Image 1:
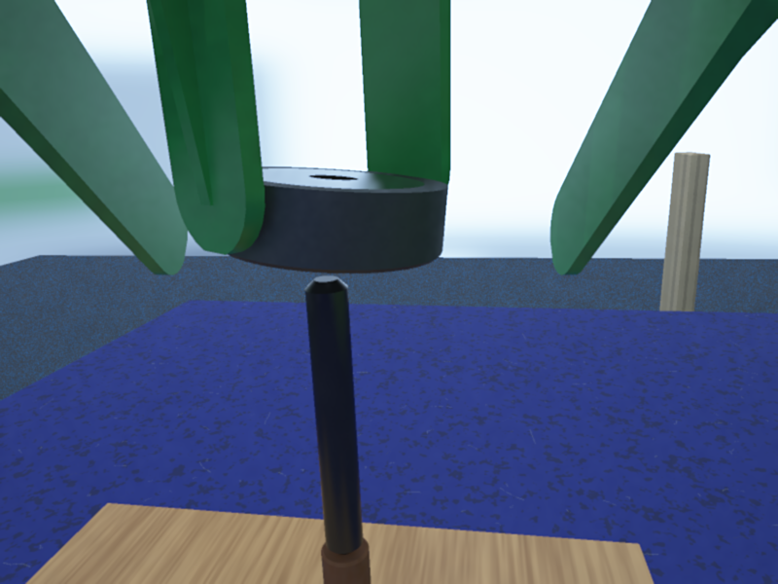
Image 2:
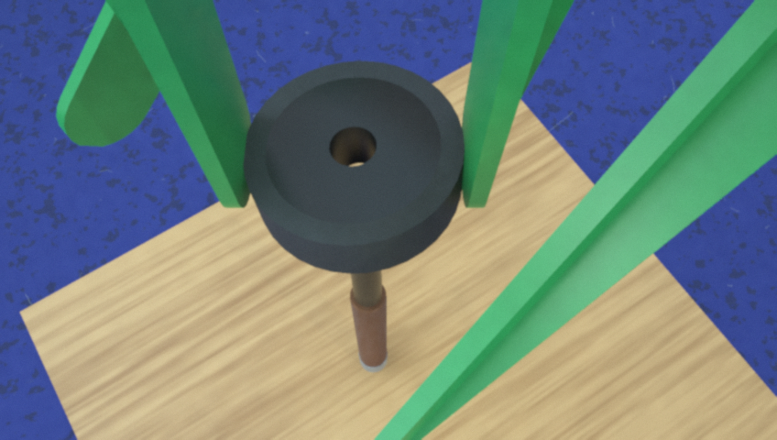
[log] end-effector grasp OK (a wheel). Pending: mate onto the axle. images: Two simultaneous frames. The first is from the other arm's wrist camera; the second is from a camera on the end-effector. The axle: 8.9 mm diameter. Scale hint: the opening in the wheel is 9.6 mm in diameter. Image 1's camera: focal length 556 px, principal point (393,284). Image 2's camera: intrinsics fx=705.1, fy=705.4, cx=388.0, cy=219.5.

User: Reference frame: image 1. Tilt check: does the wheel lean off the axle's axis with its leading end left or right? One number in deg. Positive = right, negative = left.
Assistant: -6

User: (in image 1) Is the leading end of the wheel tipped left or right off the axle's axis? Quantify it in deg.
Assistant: Left, 6°

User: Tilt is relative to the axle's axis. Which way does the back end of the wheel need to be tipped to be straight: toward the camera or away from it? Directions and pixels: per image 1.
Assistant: The back end needs to be tipped away from the camera.

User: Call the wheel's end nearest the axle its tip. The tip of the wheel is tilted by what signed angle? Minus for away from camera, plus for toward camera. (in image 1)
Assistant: -2°

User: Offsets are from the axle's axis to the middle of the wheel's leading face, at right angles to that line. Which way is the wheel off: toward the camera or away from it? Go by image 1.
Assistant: Toward the camera, 1.8 mm.

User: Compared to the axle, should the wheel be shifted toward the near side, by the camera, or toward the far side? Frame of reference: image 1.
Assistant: Toward the far side, 1.8 mm.
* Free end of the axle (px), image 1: (325,278)
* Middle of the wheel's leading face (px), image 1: (330,245)
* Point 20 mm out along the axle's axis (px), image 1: (318,180)
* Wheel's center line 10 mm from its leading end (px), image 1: (332,195)
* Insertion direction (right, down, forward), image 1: [0.04, 0.97, 0.26]
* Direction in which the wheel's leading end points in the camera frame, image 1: [-0.07, 0.96, 0.27]
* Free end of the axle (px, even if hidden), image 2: (360,205)
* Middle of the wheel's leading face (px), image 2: (359,181)
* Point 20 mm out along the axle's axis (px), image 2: (356,163)
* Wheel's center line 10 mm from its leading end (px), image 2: (354,155)
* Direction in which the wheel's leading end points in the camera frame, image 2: [0.06, 0.48, 0.87]
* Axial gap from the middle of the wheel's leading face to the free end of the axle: 7.2 mm
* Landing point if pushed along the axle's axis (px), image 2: (360,196)
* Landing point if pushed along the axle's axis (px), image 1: (333,280)

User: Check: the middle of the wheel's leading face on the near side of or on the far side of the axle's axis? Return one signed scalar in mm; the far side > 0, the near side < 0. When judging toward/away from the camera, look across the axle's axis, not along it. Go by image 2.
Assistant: 2.4

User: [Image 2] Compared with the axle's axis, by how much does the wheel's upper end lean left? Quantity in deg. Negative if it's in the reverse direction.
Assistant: 3

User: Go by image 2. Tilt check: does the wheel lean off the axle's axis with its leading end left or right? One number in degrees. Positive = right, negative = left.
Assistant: 3
